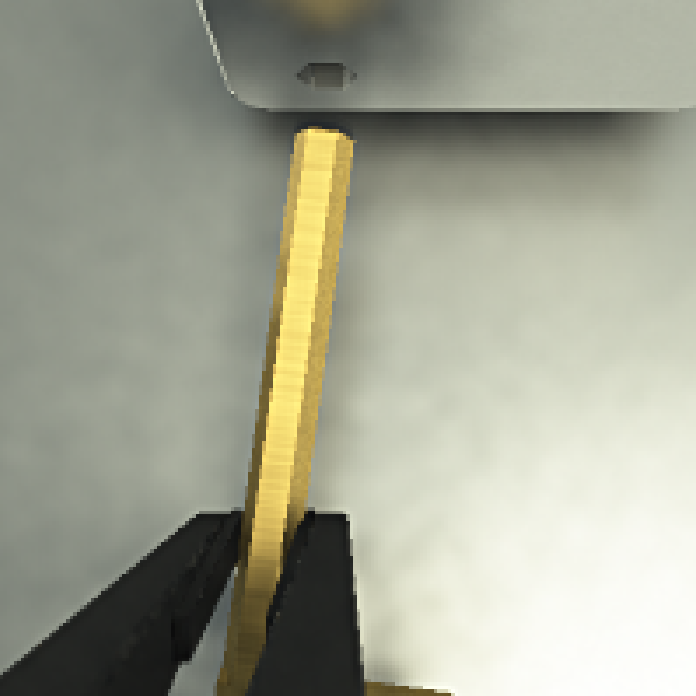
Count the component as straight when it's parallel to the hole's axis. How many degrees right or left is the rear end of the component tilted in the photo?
6.3° left.

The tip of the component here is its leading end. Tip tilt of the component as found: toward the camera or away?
As found, the tip is tilted 10.7° toward the camera.

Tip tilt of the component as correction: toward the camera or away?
As correction, the tip should be tilted 10.7° away from the camera.

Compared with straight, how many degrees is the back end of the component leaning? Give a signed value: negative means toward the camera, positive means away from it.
+10.7°
